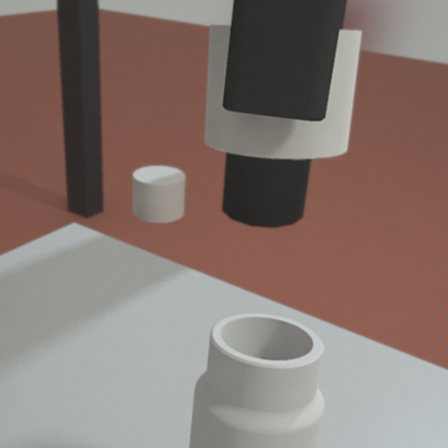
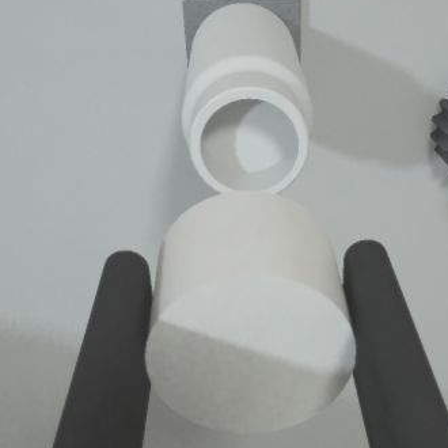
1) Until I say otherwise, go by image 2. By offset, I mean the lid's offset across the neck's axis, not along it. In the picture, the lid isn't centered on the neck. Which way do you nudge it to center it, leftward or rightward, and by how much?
Rightward, 2.3 mm

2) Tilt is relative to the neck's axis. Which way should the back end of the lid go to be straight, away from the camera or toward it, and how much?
Toward the camera, 2.2 degrees.

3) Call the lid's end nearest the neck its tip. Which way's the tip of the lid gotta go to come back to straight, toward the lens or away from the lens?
Away

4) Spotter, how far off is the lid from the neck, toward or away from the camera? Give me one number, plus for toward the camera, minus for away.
-4.6 mm

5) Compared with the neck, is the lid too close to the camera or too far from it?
Too far

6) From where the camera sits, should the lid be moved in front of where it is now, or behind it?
in front
